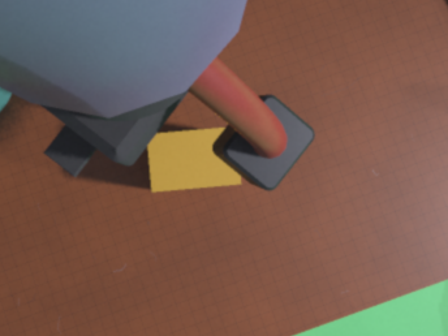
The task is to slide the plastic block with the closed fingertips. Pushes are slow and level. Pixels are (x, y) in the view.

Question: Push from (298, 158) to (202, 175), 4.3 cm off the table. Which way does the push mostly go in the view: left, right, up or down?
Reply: left

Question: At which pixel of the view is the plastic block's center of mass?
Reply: (191, 160)

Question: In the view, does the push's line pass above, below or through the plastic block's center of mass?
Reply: Below it

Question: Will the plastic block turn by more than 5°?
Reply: Yes.
